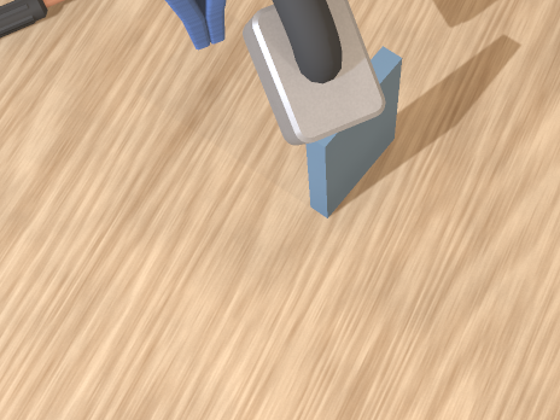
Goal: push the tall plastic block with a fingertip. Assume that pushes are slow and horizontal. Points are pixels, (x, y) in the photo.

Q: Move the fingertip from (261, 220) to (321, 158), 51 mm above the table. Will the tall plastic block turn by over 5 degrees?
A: No.
